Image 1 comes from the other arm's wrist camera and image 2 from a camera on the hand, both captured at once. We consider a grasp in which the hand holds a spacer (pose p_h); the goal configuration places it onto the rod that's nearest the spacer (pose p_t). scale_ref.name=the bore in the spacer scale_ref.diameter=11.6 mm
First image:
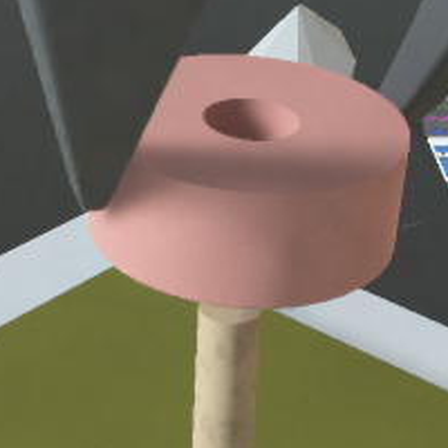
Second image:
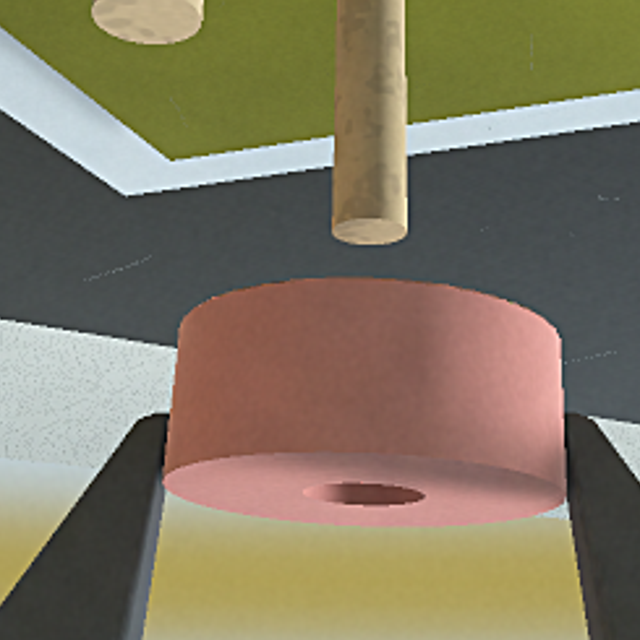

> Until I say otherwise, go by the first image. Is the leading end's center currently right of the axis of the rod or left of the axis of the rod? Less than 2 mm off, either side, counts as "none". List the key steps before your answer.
Leading end at (240,228), rod at (230,307)
Gap along the axis ≈ 12.2 mm
Pushed straight on, it lands at (235,312)
Its miss has a component of 6.0 px right
Scale that way ≈ 7.85 px/mm
Offset = 6.0 / 7.85 = 0.8 mm
=> none
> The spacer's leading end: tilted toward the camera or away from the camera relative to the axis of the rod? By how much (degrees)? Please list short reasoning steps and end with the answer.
Leading end at (240,228)
10 mm back along its center line: (247,156)
If it were straight, that would be at (244,156)
The difference has a component of 0.1 px toward the camera
At about 3.69 px/mm, that's 0.1 / 3.69 = 0.0 mm
Its rear end leans asin(0.0 / 10) = 0° that way
=> 0 degrees
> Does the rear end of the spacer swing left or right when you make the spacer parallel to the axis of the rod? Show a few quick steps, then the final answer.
Leading end at (240,228)
10 mm back along its center line: (247,156)
If it were straight, that would be at (244,156)
The difference has a component of 3.0 px right
At about 8.27 px/mm, that's 3.0 / 8.27 = 0.4 mm
Its rear end leans asin(0.4 / 10) = 2° that way, so its leading end points left
=> Left
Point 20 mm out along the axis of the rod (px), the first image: (237,167)
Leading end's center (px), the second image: (369,340)
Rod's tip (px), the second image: (369,232)
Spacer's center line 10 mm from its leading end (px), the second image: (365,440)
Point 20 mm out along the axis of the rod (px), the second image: (368,421)
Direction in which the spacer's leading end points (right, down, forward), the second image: [0.03, -0.88, 0.48]
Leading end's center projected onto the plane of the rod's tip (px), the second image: (369,227)
